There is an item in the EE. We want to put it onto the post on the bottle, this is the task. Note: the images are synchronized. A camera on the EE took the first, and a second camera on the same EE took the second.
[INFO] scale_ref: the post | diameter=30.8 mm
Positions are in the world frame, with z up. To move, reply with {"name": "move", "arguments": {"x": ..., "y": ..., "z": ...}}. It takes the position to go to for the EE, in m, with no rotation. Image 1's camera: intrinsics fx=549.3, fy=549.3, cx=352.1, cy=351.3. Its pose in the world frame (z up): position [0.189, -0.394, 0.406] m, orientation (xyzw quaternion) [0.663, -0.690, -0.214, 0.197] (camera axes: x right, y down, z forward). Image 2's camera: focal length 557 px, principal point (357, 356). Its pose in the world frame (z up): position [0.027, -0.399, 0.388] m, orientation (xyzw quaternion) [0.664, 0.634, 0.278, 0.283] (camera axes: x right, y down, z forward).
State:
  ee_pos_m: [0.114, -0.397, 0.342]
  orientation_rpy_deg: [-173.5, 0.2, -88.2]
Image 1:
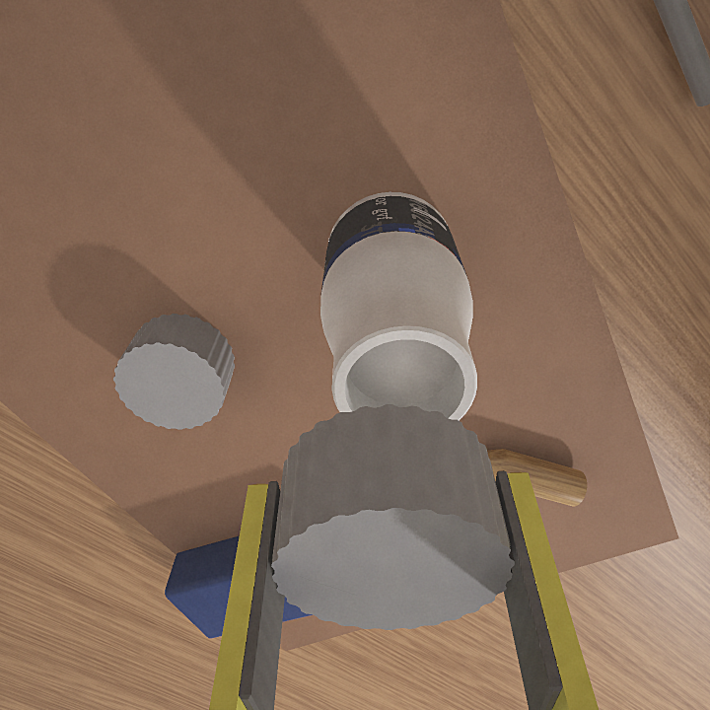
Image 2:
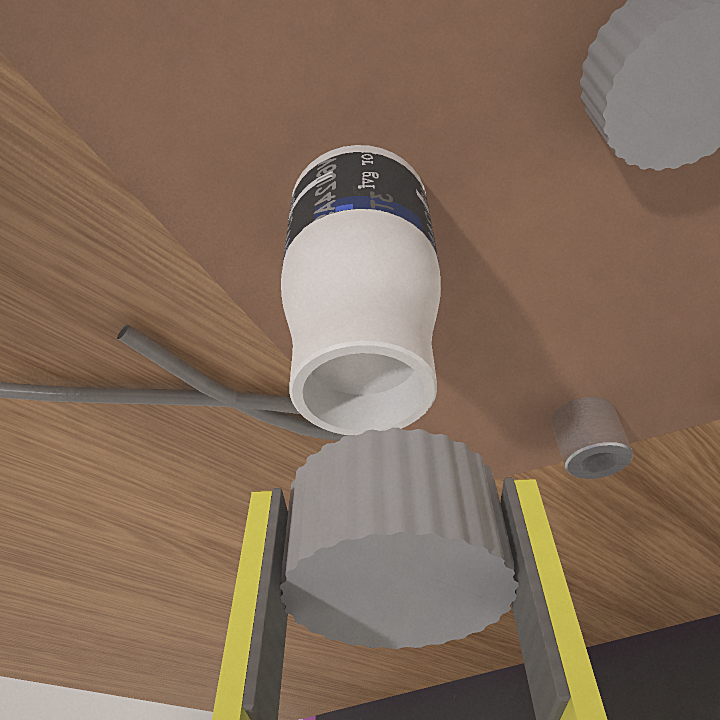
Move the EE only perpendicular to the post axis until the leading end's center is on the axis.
{"name": "move", "arguments": {"x": 0.114, "y": -0.402, "z": 0.342}}

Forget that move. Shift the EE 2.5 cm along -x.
{"name": "move", "arguments": {"x": 0.089, "y": -0.397, "z": 0.342}}
